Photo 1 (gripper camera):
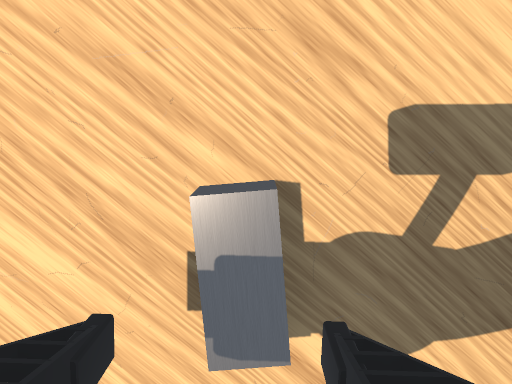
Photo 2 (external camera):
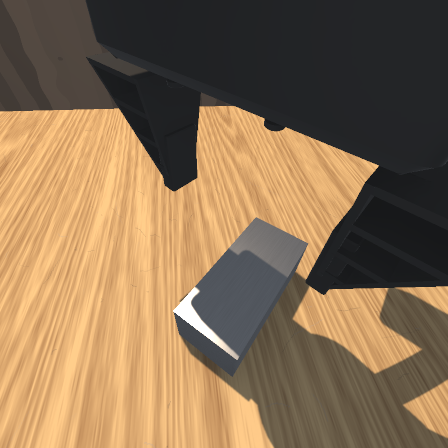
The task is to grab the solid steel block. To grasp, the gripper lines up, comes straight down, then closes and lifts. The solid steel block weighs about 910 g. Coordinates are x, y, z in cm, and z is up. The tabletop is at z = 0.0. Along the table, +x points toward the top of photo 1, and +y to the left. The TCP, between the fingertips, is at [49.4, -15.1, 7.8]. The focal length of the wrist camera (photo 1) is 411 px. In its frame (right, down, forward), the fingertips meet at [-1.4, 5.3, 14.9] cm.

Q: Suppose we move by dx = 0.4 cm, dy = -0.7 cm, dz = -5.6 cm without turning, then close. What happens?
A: It's held firmly, and lifts cleanly.

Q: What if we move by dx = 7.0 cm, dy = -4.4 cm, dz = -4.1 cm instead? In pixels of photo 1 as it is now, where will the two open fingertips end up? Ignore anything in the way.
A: [239, 138] and [412, 144]

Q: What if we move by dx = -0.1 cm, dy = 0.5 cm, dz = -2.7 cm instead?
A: [125, 306] and [300, 312]

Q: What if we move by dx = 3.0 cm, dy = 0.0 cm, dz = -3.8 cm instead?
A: [140, 229] and [310, 234]

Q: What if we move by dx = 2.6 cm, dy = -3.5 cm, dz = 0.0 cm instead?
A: [210, 268] and [423, 275]

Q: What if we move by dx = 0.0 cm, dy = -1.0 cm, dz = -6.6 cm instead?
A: [178, 272] and [322, 277]

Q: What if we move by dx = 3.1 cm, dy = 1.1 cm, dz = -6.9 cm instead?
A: [136, 213] and [281, 218]
